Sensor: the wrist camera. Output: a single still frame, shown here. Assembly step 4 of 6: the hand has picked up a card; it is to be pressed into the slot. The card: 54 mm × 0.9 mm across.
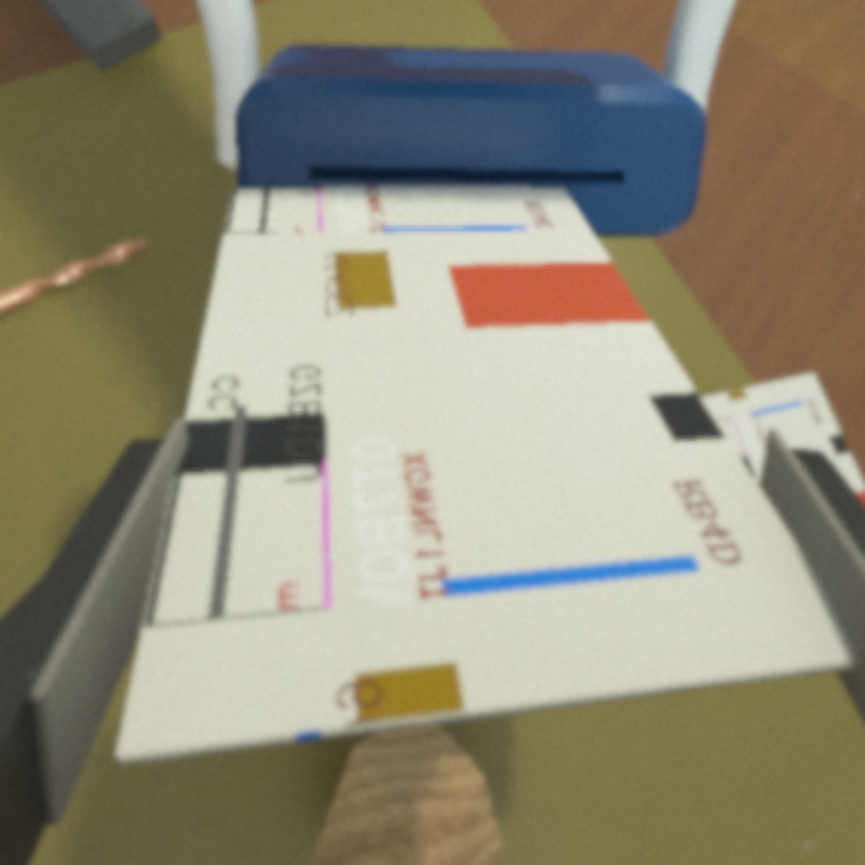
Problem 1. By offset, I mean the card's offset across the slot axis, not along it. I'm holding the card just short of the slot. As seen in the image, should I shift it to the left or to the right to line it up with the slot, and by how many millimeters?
To the right, 11.3 mm

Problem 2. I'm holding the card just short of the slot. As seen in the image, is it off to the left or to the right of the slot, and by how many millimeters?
To the left, 11.3 mm

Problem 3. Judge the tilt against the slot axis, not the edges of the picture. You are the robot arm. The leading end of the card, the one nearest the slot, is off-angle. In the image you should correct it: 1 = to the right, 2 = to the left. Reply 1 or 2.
1

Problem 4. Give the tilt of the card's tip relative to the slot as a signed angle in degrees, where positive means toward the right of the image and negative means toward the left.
-4.9°

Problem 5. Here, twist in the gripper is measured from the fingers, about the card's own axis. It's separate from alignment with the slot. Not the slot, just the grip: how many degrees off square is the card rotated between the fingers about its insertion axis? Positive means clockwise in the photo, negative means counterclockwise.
1.6°

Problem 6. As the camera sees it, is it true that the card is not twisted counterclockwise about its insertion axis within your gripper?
Yes

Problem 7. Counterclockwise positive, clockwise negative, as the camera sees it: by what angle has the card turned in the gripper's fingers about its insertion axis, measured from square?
-1.6°

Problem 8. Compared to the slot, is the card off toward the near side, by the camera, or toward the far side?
Toward the near side, 2.1 mm.

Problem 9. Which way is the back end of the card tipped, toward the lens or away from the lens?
Away from the lens
